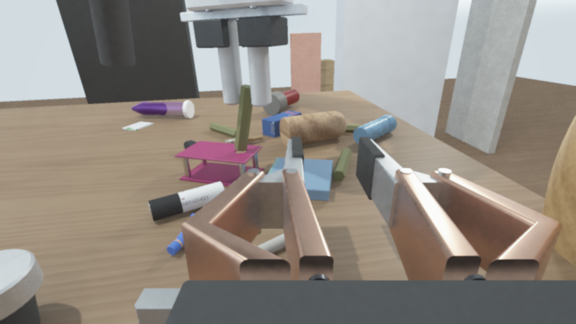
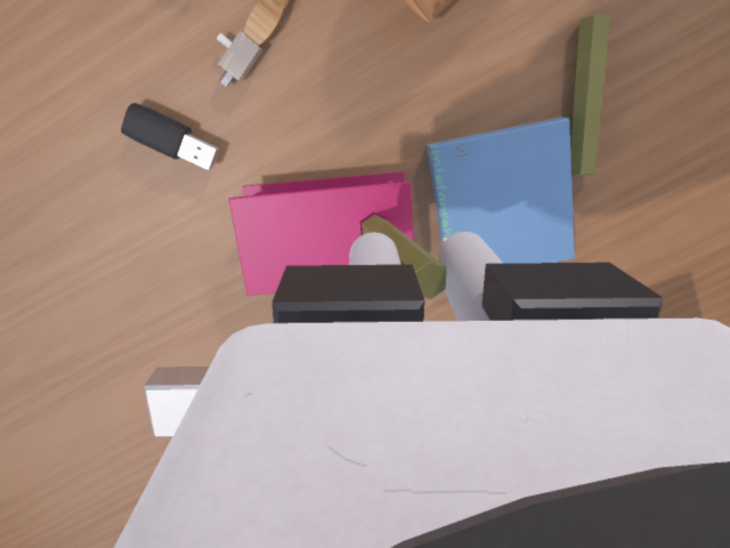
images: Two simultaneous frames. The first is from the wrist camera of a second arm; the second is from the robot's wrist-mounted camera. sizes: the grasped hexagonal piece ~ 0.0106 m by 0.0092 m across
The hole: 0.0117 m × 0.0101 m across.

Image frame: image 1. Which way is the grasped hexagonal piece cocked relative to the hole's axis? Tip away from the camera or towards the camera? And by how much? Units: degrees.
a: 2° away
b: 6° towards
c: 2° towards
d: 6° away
d

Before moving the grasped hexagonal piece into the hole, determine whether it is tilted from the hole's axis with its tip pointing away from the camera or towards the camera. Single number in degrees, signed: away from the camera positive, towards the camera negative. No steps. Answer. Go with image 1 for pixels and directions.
6

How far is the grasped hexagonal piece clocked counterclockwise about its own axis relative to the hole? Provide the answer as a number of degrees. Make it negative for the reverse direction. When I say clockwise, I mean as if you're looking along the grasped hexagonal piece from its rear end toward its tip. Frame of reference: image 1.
-3

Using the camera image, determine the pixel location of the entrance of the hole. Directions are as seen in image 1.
[240, 150]

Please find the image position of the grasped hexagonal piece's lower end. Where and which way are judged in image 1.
[240, 148]

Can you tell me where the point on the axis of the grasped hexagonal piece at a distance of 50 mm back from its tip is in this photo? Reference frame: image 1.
[247, 90]

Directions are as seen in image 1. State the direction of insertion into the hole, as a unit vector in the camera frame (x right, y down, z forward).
[0.03, 0.91, 0.41]

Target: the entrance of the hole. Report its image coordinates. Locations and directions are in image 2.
[374, 227]

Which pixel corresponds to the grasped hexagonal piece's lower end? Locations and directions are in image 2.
[374, 228]

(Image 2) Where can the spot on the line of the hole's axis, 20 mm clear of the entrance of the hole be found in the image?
[377, 244]

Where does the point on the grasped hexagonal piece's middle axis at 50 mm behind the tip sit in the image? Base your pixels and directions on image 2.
[425, 275]

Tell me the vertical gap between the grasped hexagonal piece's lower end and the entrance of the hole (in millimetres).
1.7 mm

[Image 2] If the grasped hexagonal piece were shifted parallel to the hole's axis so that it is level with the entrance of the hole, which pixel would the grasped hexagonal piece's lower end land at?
[374, 227]

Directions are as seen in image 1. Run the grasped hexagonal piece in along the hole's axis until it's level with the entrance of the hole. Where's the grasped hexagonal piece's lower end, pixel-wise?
[240, 150]
